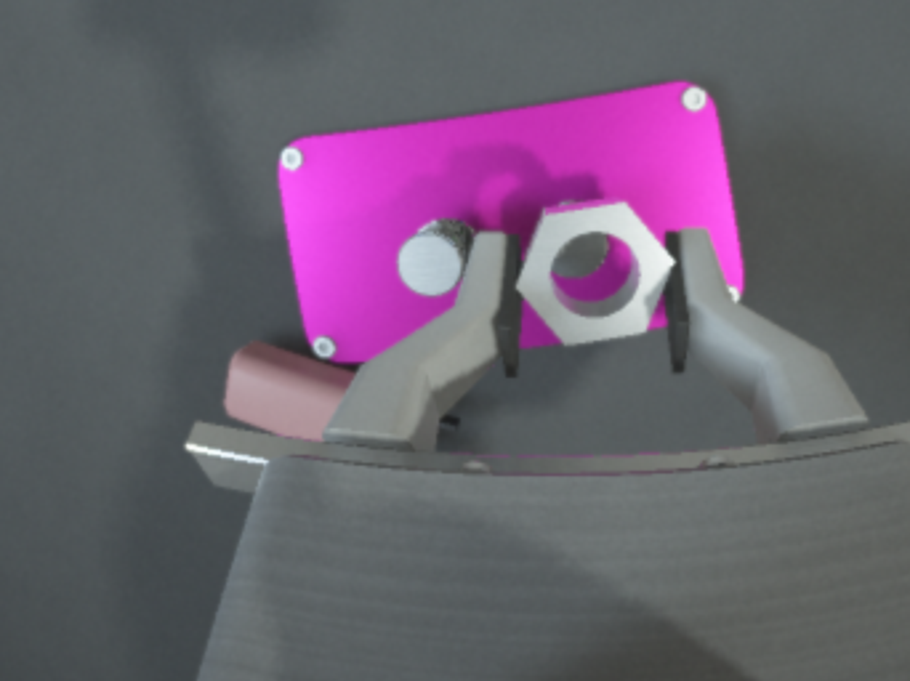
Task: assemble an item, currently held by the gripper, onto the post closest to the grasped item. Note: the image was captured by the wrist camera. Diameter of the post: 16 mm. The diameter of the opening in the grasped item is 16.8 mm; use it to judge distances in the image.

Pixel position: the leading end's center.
(590, 262)
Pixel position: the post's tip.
(573, 246)
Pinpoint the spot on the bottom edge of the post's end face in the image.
(573, 277)
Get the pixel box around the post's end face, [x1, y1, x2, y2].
[541, 215, 605, 277]
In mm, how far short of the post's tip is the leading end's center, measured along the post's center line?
Can't tell exactly from nearly end-on: probably 12 to 30 mm. A look from the side would settle it.
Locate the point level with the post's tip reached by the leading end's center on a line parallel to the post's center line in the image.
(590, 247)
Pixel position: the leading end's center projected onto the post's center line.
(571, 261)
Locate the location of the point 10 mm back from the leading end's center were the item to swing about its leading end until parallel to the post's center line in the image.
(590, 272)
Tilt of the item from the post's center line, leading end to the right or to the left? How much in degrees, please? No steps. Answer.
Left, 4 degrees
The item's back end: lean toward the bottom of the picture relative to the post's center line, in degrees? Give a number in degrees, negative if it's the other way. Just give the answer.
-1
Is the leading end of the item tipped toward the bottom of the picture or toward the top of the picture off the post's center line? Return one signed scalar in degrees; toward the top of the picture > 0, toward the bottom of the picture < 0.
-1
